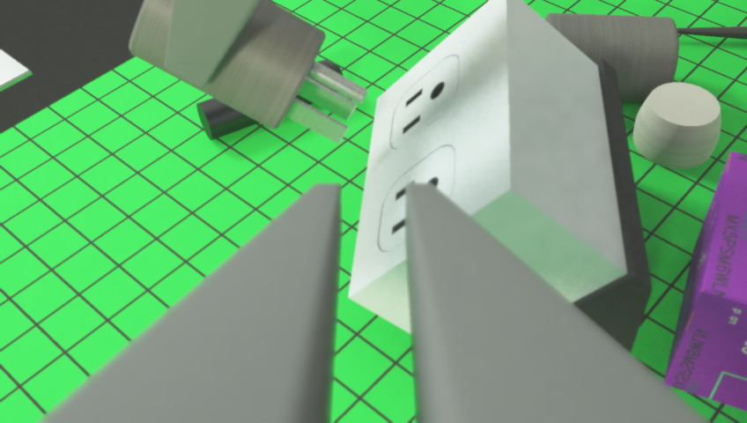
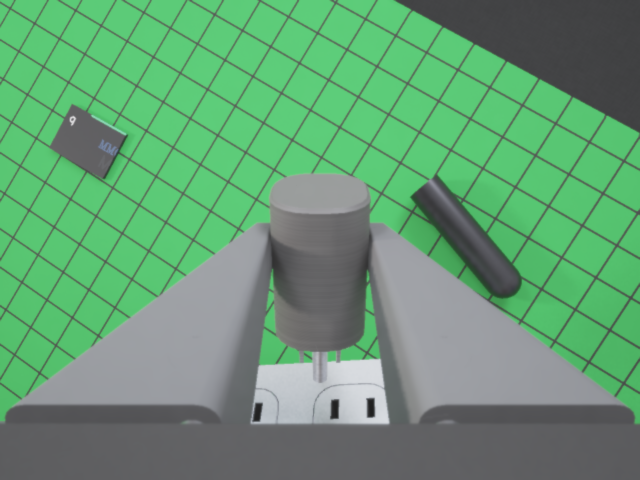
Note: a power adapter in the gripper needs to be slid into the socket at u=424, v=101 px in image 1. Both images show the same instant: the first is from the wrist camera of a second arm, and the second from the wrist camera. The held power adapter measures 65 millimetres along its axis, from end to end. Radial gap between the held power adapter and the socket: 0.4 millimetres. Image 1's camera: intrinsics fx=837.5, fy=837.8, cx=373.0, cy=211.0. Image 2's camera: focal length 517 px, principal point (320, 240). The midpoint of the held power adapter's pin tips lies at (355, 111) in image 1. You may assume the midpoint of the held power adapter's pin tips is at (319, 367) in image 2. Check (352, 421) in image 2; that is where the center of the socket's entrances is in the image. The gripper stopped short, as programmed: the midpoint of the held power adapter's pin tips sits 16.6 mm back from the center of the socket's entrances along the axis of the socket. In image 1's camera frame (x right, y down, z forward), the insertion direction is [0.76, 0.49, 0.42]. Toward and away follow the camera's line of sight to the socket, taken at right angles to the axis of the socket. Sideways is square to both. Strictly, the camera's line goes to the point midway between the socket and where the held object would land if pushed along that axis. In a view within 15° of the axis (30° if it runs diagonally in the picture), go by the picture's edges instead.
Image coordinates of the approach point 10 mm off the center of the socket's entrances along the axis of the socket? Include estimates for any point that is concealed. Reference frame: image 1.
(399, 83)

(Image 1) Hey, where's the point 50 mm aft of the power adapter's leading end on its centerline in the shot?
(201, 27)

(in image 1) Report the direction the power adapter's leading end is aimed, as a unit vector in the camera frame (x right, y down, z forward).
[0.87, 0.46, 0.17]

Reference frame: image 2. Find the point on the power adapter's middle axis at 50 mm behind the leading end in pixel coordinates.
(319, 235)

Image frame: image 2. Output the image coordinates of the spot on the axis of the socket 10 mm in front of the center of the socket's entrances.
(349, 405)

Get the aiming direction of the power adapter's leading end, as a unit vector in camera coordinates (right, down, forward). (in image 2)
[0.00, 0.90, 0.44]

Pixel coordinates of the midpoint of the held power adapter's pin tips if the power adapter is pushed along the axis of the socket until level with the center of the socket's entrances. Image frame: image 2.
(326, 395)

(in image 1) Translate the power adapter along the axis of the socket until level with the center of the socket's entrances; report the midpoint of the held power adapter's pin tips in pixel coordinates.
(398, 141)

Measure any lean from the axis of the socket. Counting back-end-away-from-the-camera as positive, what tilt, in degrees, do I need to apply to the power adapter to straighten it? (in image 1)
-14 degrees

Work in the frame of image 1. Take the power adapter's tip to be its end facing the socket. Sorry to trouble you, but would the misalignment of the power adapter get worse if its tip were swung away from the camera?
No

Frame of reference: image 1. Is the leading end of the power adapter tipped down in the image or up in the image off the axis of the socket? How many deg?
up, 7°

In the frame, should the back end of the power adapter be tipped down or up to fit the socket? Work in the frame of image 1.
up

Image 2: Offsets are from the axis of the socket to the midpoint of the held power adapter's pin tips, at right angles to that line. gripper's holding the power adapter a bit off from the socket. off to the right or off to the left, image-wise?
to the left
